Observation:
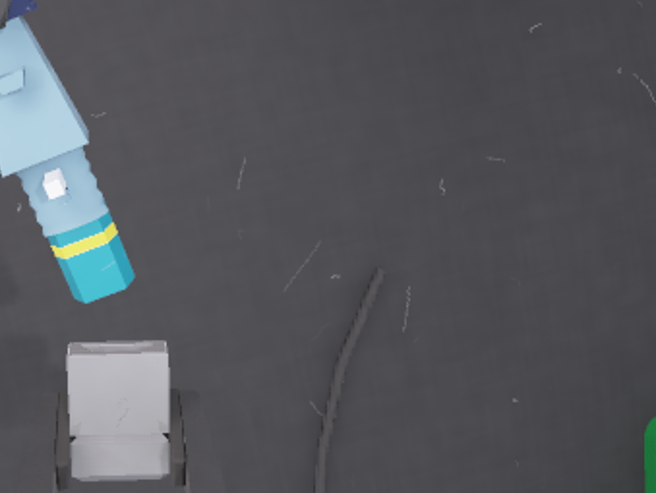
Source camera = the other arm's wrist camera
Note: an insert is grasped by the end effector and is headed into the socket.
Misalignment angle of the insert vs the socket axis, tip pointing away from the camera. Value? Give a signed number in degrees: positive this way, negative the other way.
+9

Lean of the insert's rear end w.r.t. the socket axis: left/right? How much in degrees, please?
19° left

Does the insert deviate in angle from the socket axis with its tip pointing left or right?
right

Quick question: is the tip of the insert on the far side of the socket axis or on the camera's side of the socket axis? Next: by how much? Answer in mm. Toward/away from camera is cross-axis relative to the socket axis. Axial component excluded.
0.3 mm to the camera's side

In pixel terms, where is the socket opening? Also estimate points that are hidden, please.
(117, 347)

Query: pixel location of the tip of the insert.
(105, 292)

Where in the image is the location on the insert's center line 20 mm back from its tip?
(63, 192)

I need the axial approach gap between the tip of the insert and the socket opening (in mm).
10.3

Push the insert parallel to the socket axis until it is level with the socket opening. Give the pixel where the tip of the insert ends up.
(107, 348)

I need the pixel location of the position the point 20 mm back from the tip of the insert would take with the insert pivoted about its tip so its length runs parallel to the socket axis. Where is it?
(101, 181)

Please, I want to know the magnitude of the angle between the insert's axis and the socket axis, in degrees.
21
